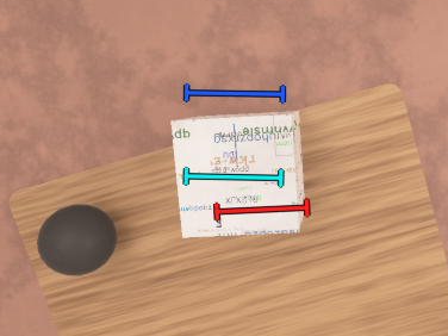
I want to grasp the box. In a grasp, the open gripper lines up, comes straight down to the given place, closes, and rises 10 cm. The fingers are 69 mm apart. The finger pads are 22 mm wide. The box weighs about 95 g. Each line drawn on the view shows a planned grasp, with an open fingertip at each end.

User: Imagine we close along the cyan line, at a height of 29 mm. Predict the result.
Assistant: A finger hits the box on the way in.
